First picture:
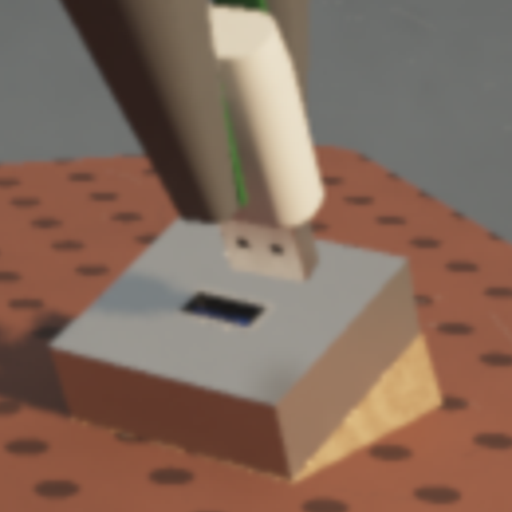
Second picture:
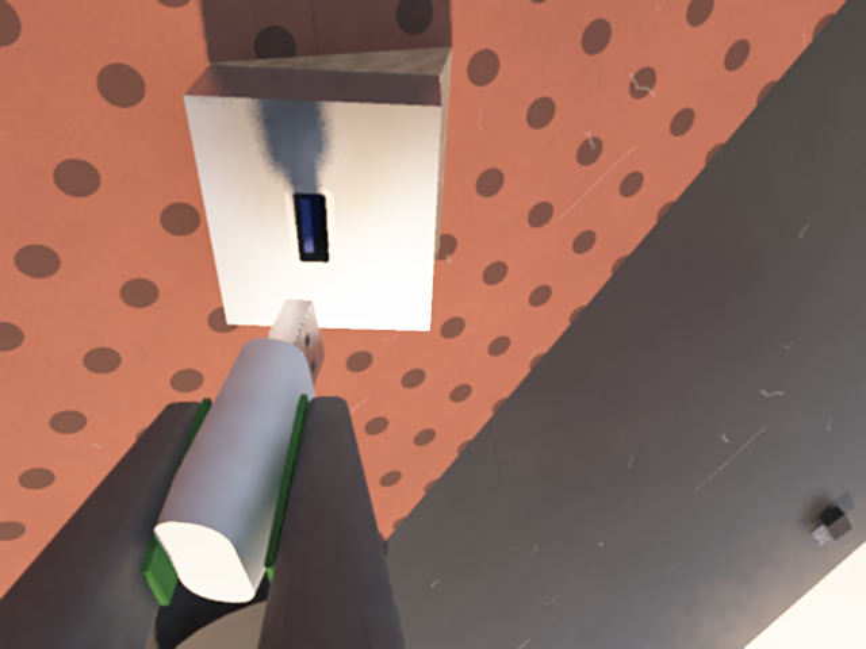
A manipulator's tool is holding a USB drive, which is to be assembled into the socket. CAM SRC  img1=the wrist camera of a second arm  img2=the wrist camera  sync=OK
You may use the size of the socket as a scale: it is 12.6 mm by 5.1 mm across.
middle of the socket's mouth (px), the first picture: (223, 309)
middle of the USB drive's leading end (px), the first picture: (275, 265)
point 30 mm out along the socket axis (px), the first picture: (180, 128)
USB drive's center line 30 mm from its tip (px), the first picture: (227, 94)
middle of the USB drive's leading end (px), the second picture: (306, 327)
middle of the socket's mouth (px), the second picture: (312, 229)
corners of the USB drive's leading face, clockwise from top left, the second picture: (285, 297), (313, 298), (326, 356), (299, 354)
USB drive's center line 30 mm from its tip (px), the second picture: (238, 489)
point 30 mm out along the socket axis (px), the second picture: (279, 354)
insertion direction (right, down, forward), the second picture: [-0.01, -0.63, 0.78]
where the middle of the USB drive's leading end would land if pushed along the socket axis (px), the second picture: (315, 289)
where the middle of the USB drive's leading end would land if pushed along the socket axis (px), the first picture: (288, 326)
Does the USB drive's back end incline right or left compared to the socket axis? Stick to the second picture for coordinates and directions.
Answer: left
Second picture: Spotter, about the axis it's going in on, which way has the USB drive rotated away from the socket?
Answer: Counterclockwise
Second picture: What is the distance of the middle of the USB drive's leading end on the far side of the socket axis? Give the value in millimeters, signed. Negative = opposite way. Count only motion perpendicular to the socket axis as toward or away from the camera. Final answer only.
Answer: 11.3
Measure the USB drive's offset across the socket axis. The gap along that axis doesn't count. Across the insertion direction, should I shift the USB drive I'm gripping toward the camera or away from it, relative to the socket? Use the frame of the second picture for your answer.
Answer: I should shift it toward the camera.
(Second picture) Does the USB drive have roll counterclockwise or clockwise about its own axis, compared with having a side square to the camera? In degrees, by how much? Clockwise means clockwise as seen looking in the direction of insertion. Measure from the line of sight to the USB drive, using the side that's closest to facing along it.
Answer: counterclockwise, 26.3°
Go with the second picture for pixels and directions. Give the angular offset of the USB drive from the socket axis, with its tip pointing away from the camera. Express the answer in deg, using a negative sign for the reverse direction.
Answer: -5.1
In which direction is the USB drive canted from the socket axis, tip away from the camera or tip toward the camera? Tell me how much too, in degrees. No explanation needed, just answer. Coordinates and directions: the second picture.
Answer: toward, 5.1°
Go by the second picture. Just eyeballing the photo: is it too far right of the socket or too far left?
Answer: It's too far right.
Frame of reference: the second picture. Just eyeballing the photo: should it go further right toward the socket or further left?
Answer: It should go further left.
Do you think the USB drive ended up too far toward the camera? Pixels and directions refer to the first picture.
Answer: Yes
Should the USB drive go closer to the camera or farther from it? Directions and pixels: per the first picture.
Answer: Farther
